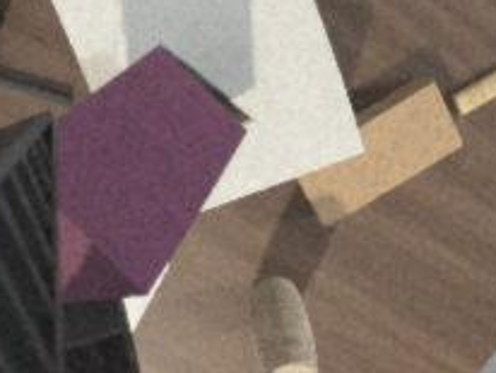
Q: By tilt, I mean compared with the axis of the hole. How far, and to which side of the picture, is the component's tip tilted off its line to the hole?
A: 16° to the right
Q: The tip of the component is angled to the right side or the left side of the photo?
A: It is angled to the right side.
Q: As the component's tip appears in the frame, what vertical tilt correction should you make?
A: Tip tilted down
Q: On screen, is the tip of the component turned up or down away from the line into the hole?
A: up
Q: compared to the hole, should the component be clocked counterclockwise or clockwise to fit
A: counterclockwise
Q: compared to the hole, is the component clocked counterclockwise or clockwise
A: clockwise
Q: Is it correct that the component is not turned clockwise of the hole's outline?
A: No
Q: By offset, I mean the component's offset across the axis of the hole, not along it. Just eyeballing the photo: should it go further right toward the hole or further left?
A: It should go further right.
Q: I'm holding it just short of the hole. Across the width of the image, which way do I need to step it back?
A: To the right.
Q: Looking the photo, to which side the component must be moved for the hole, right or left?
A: Right
